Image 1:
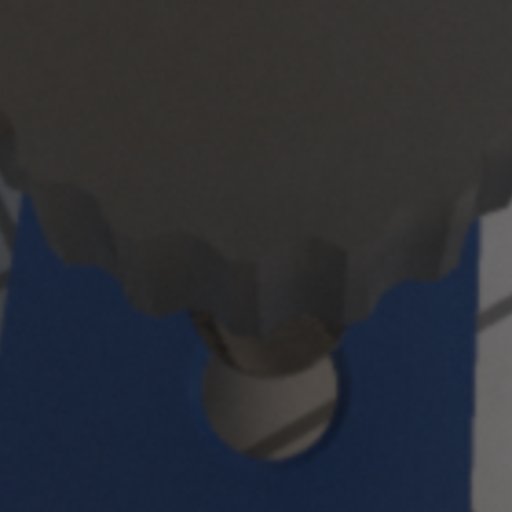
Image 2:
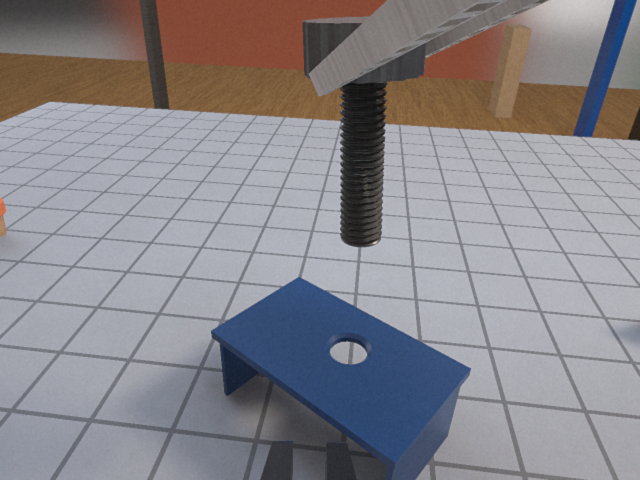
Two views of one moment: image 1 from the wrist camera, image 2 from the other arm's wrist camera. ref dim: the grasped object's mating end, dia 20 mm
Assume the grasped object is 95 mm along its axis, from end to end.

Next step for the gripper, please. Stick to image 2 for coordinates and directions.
Tilt the grasped object's rear end 4° to the right and 3° nearer to the camera, pivoting on its bottom. Move the grasped object 1.2 mm to the left and 1.3 mm nearer to the camera. Then push it straight in.
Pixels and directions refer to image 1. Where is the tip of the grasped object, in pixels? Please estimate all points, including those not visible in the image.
[271, 296]
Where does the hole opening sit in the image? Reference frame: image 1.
[268, 384]
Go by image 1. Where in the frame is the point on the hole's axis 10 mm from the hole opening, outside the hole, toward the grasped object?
[267, 374]
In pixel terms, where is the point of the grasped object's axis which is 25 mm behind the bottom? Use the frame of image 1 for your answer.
[269, 231]
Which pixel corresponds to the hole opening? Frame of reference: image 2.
[348, 347]
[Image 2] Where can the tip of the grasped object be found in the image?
[360, 238]
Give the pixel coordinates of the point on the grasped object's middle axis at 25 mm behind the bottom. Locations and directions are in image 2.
[361, 189]
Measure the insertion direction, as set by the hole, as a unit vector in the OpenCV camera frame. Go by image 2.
[-0.03, 0.86, 0.51]
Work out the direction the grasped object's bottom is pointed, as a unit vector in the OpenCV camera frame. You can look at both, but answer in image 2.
[0.02, 0.89, 0.46]
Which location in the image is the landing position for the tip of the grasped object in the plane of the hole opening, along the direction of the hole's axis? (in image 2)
[351, 346]
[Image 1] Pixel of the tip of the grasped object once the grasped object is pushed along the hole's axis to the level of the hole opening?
[280, 387]
